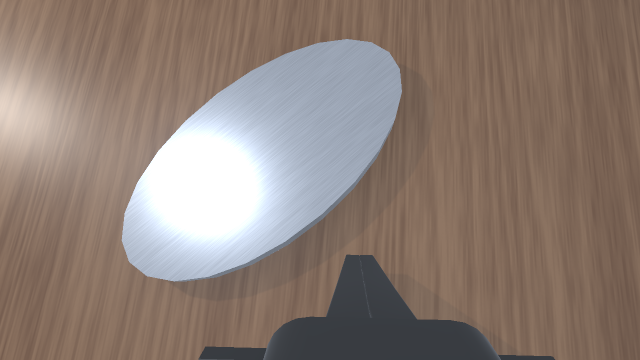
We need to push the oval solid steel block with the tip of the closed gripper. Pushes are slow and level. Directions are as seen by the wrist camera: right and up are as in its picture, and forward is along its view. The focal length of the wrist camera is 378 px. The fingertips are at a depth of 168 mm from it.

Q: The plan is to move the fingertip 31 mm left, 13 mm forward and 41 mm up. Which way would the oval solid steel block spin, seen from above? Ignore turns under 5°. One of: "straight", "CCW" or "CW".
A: straight

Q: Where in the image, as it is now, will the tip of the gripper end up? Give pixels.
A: (290, 177)

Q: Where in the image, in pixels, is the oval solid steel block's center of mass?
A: (269, 154)
